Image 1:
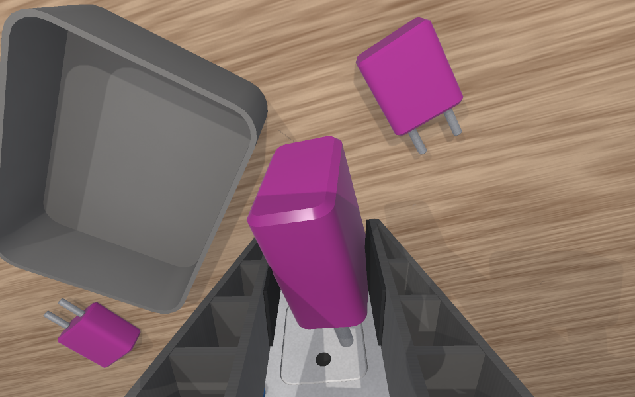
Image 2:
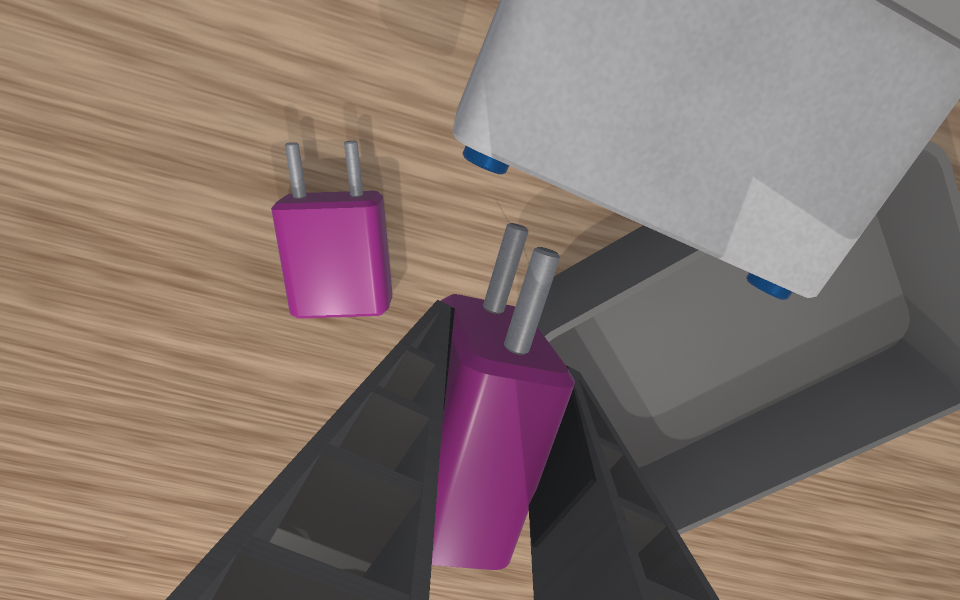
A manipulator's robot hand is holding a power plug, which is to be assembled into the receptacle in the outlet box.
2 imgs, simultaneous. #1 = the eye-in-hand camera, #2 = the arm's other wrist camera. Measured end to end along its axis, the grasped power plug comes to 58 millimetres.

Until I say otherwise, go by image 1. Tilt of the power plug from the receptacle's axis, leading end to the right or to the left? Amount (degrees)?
8 degrees right
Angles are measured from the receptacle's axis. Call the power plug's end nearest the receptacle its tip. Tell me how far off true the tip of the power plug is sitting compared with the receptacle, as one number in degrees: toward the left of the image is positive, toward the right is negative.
-8°
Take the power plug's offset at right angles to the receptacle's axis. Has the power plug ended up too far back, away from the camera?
No
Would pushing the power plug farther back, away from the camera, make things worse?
No
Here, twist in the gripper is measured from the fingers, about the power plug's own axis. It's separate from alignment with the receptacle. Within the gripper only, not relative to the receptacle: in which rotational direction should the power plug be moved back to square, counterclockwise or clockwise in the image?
Counterclockwise
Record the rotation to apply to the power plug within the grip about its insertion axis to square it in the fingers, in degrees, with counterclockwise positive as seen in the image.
+6°
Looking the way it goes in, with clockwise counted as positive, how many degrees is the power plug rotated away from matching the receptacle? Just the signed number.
+7
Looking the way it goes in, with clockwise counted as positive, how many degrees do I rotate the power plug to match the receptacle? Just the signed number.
-7
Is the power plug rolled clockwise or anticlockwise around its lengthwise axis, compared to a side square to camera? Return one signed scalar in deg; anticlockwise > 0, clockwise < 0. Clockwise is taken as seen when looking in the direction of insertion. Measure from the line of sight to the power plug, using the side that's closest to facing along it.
-19
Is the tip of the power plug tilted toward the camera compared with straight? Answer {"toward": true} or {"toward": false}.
{"toward": false}
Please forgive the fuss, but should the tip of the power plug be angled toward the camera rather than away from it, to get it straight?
Yes
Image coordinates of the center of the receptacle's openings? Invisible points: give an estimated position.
[322, 335]
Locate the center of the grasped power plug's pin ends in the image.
[348, 315]
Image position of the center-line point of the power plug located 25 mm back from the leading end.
[330, 264]
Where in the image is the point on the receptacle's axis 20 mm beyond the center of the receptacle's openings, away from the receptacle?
[315, 295]
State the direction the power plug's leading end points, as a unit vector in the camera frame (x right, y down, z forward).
[0.27, 0.78, 0.57]
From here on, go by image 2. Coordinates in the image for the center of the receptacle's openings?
[611, 193]
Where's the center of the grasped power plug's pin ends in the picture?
[531, 236]
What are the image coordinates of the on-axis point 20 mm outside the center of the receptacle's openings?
[559, 291]
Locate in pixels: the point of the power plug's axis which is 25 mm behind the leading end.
[492, 364]
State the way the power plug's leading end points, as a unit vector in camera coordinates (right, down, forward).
[0.27, -0.92, -0.29]
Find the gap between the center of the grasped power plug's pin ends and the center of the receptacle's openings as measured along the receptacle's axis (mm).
12.0
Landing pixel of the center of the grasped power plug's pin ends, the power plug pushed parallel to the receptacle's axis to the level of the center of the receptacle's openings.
[562, 172]
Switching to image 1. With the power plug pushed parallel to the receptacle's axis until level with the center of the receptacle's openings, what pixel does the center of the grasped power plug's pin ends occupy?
[351, 339]
